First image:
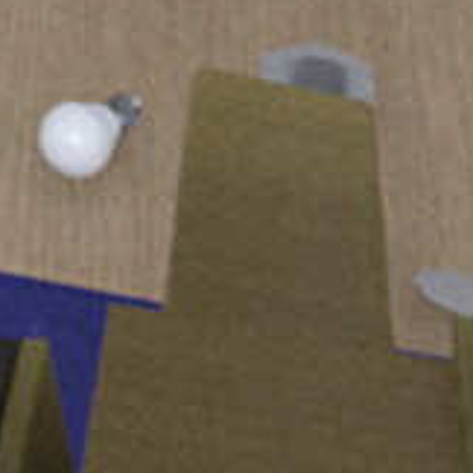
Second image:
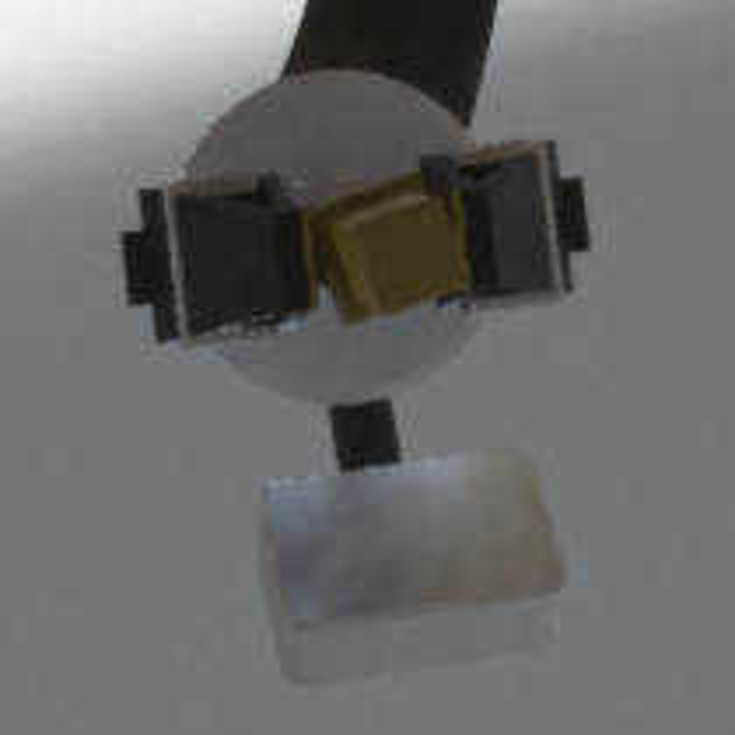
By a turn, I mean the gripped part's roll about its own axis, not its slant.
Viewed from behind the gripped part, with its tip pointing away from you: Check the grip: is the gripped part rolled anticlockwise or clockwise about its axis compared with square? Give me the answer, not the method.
Clockwise

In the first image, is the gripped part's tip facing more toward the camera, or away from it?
Away
